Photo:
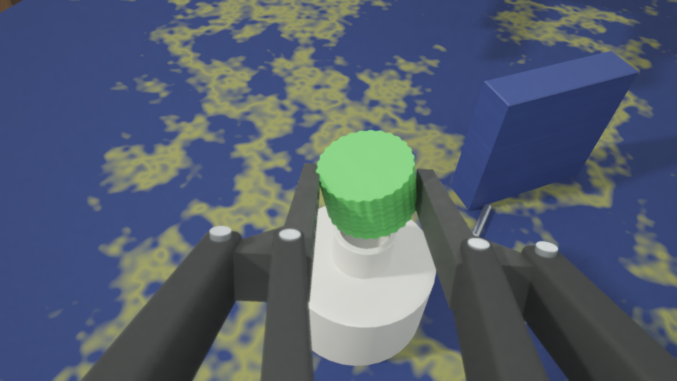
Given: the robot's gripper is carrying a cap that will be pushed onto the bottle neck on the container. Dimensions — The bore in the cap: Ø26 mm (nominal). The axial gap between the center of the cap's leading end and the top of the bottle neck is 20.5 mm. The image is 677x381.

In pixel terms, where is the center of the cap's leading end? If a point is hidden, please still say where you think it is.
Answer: (371, 202)
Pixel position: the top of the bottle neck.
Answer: (365, 226)
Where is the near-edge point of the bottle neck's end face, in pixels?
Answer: (361, 252)
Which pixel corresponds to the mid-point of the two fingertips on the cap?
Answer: (367, 183)
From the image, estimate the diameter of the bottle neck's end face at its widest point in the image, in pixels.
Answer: 62
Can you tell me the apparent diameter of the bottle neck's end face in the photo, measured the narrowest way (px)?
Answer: 49
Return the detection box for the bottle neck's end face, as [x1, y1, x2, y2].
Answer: [334, 203, 396, 252]
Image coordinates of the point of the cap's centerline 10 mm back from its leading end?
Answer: (368, 182)
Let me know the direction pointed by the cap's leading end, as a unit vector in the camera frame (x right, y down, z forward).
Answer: [0.16, 0.65, 0.74]
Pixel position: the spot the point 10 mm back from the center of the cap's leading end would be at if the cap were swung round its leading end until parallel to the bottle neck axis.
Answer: (374, 182)
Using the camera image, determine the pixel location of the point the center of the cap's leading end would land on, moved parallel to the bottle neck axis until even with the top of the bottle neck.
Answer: (365, 238)
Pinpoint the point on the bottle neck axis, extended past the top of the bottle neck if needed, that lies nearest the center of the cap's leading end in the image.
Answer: (370, 190)
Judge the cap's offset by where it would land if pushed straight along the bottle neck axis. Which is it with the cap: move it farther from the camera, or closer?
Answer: Move it farther from the camera, 5.4 mm.
